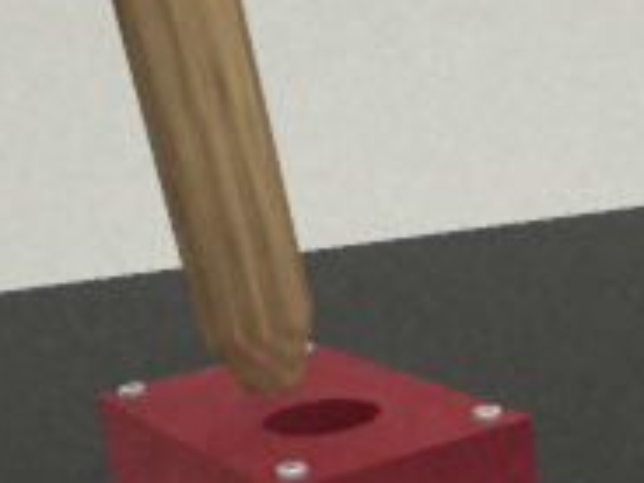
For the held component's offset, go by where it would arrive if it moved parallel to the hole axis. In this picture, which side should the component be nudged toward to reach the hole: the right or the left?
It should be nudged toward the right.
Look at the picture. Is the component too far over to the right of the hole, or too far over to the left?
left
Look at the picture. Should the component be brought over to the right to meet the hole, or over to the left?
right
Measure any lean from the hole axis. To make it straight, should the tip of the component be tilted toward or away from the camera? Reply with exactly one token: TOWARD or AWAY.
TOWARD
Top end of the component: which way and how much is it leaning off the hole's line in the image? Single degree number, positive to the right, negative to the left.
-5°
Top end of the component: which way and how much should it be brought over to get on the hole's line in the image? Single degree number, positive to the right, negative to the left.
5°
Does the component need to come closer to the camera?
Yes.
